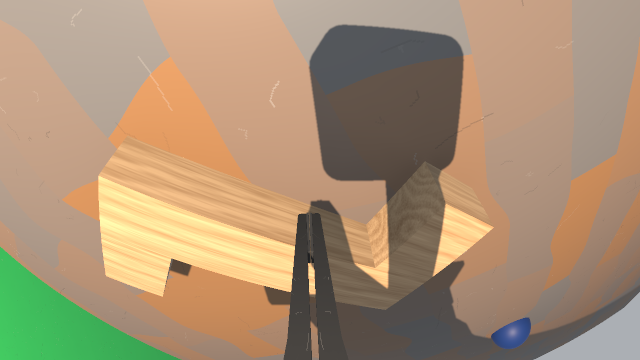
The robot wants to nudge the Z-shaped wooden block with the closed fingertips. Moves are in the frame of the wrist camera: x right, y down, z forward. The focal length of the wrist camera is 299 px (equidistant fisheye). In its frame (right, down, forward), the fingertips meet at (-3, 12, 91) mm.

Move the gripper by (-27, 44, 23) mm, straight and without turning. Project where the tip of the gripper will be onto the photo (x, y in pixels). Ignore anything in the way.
(248, 313)

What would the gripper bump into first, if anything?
The Z-shaped wooden block

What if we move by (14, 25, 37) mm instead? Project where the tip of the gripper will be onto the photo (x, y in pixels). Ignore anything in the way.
(343, 263)

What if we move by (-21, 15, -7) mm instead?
(237, 268)
